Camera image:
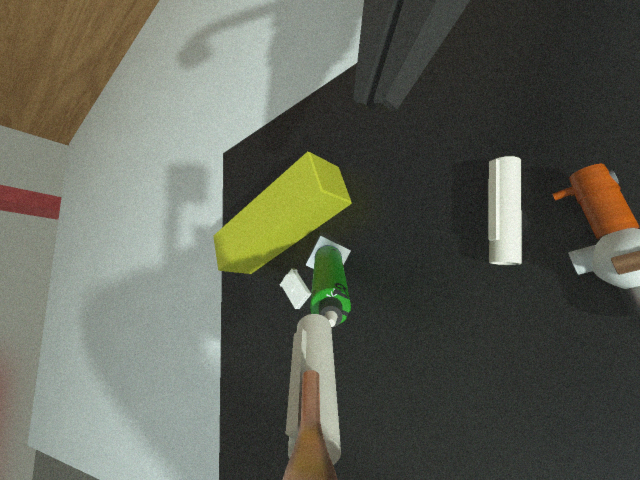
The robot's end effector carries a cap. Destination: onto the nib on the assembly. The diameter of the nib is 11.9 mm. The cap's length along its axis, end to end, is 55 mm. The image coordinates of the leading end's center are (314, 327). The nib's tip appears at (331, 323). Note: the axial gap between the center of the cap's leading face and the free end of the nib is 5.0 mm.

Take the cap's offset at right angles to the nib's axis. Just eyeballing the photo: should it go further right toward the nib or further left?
It should go further right.
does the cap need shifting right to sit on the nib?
yes
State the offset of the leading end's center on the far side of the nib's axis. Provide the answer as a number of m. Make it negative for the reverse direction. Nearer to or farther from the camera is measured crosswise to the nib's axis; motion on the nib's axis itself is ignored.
-0.0004
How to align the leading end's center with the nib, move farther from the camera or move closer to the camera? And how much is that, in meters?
0.0004 m farther
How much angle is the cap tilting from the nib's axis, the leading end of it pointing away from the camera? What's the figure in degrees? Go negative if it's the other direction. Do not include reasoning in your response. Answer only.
-9
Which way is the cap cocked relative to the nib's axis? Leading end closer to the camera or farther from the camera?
Closer
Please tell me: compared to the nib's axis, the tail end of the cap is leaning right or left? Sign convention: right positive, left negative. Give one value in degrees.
2
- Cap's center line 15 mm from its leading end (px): (314, 352)
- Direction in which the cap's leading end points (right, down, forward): [-0.02, -0.38, 0.92]
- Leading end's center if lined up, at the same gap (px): (331, 328)
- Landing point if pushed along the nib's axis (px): (314, 322)
